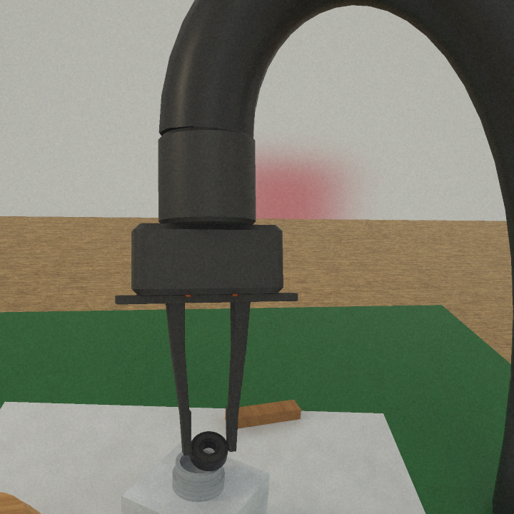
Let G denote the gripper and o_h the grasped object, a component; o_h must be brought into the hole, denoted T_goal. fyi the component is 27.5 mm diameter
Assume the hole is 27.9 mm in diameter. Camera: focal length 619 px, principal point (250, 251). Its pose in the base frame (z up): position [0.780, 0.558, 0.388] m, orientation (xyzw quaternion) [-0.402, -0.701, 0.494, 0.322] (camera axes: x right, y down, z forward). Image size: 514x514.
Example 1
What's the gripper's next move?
Swing the component's upper end 3° left and 21° away from the camera, pivoting on its leading end. Shift the component 6.7 mm left and 0.7 mm away from the camera. Then slide it straight in.

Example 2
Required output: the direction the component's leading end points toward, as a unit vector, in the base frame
[-0.28, -0.22, -0.93]

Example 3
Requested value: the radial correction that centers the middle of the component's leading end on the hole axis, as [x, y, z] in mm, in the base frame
[2.8, -6.1, 0.0]

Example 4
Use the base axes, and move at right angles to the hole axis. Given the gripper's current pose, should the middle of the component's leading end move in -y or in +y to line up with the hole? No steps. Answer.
-y

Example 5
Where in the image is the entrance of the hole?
(199, 461)

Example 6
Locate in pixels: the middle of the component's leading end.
(208, 454)

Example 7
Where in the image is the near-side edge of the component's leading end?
(207, 471)

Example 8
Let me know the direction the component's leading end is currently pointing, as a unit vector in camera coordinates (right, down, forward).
[-0.11, 0.78, 0.62]

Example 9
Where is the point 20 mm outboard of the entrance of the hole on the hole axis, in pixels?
(199, 437)

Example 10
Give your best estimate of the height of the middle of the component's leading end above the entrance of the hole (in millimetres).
6.5

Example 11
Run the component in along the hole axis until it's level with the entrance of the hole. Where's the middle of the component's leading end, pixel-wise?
(208, 461)

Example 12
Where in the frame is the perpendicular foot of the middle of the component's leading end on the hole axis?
(199, 453)
